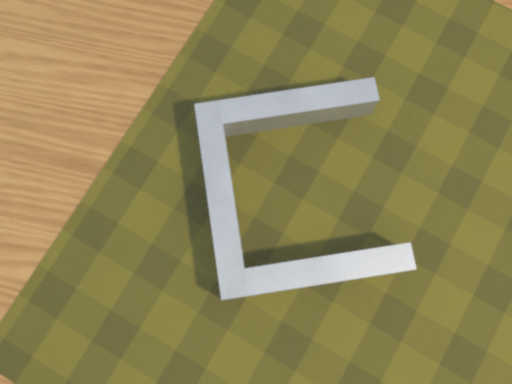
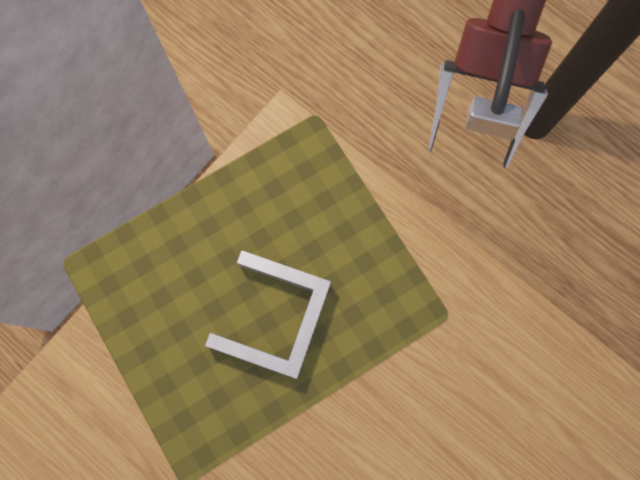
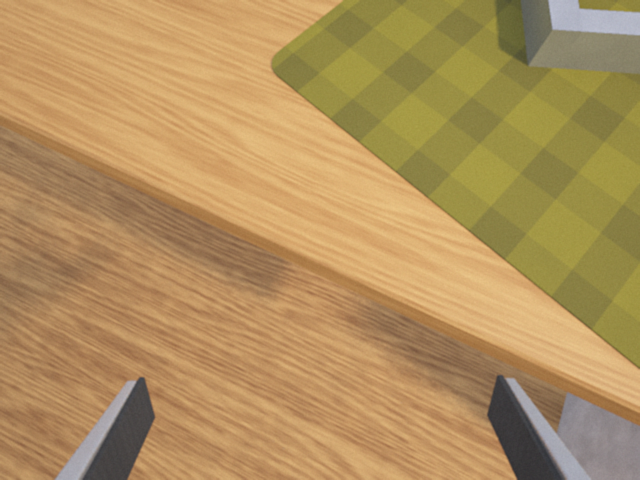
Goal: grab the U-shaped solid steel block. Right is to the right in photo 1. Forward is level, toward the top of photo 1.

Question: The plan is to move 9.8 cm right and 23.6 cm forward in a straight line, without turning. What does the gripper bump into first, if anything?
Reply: Nothing
